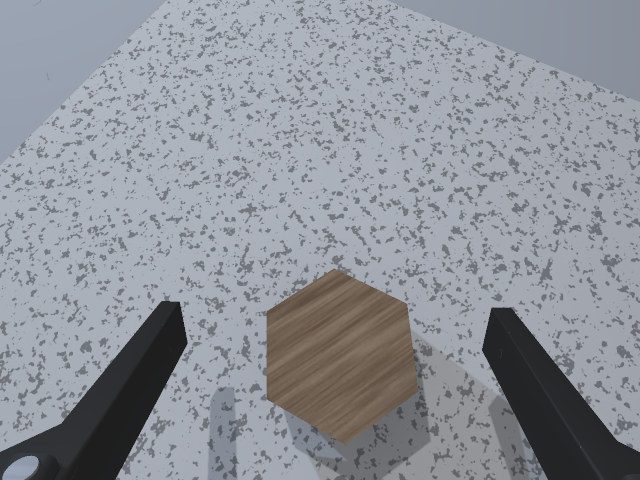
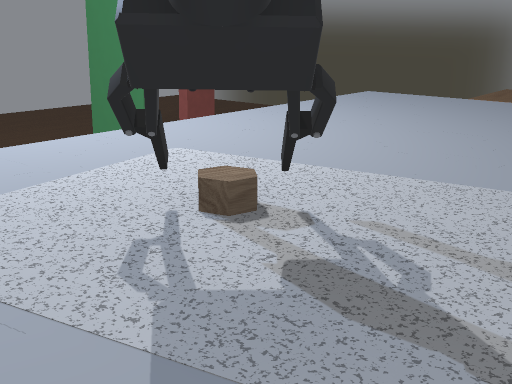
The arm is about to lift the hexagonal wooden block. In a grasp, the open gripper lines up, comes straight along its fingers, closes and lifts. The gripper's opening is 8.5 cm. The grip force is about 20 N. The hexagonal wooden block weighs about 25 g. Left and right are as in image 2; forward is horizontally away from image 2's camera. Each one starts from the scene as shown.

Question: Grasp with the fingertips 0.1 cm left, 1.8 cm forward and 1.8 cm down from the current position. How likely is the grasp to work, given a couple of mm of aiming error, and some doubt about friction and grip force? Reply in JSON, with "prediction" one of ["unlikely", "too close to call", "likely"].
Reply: {"prediction": "likely"}

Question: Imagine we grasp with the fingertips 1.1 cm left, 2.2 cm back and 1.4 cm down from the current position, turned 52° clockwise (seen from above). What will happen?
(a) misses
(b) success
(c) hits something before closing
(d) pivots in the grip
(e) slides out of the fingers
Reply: e

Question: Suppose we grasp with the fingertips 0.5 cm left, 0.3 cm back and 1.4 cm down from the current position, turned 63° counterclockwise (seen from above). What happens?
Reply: It's held firmly, and lifts cleanly.
